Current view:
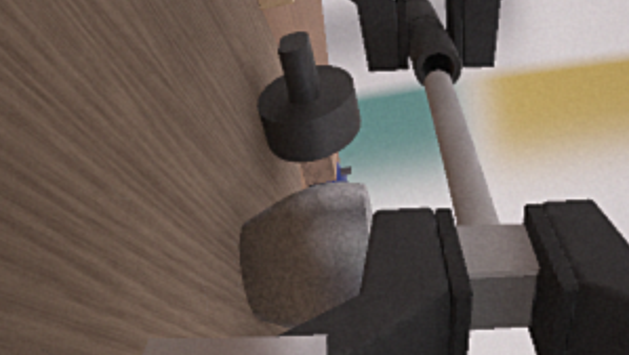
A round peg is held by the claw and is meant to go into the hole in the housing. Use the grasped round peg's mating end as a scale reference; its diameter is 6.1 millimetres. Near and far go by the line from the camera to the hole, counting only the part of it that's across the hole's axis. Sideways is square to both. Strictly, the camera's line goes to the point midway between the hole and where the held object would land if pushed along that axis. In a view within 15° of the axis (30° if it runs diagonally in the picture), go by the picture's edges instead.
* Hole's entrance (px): (438, 68)
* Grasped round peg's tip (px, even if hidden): (437, 82)
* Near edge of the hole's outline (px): (432, 53)
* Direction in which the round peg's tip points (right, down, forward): [0.04, -0.55, 0.83]
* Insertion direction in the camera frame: [0.03, -0.52, 0.85]
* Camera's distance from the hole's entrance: 14.9 cm
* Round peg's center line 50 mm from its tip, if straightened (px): (476, 194)
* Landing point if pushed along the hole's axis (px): (433, 71)
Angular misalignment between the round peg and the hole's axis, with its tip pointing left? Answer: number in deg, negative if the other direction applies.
-1
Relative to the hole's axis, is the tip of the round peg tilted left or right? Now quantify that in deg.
Right, 1 degree
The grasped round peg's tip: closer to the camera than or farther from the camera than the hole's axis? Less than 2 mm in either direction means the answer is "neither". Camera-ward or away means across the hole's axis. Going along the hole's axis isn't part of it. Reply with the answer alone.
neither
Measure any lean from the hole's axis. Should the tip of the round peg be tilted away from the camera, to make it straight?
Yes
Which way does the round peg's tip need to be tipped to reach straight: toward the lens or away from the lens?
Away from the lens, by 2°.
